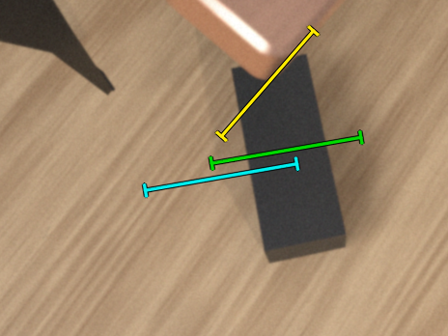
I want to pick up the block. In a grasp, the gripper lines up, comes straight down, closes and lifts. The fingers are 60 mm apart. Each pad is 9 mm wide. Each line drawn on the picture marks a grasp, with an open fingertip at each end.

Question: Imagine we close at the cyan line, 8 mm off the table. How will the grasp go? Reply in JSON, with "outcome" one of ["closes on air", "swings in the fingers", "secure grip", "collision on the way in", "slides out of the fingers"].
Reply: {"outcome": "collision on the way in"}
